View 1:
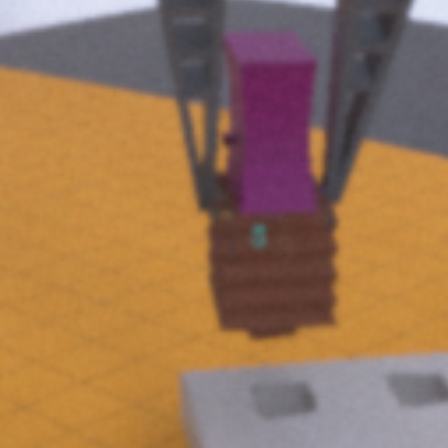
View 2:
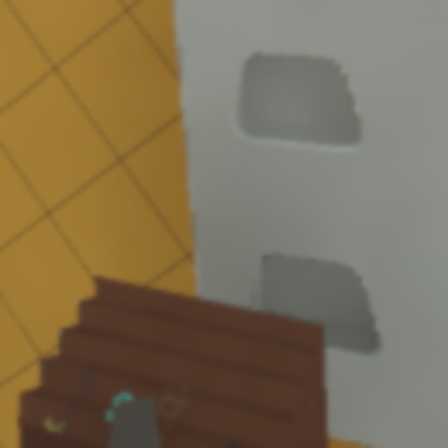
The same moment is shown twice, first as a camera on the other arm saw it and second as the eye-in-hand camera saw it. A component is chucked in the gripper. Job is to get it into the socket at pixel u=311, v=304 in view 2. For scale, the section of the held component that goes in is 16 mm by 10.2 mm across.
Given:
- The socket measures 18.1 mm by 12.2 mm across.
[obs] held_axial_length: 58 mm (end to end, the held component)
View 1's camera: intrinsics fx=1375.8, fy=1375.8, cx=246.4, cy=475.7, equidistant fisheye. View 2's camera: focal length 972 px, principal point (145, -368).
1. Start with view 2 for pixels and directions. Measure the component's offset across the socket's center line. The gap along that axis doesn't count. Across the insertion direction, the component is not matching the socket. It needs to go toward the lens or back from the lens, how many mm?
Toward the lens, 4.7 mm.
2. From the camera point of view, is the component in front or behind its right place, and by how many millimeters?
Behind, 4.7 mm
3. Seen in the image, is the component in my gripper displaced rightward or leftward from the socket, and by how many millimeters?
Leftward, 9.1 mm
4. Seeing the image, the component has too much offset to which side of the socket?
The left
